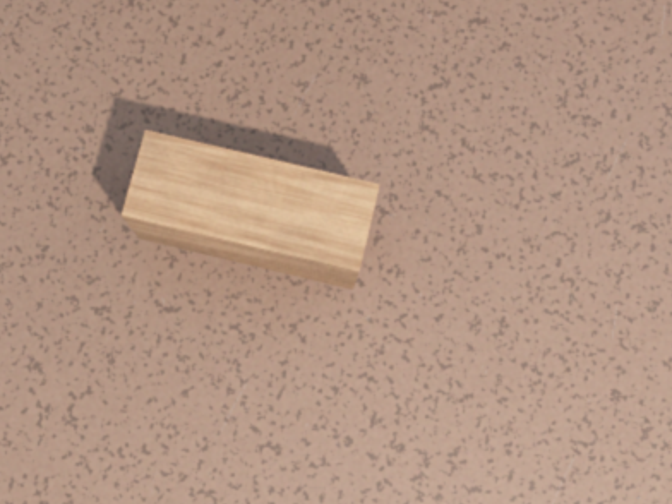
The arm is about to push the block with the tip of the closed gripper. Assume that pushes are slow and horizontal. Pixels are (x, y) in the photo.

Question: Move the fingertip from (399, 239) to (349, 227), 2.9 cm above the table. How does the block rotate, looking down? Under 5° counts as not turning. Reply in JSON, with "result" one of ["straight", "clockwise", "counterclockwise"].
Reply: {"result": "straight"}
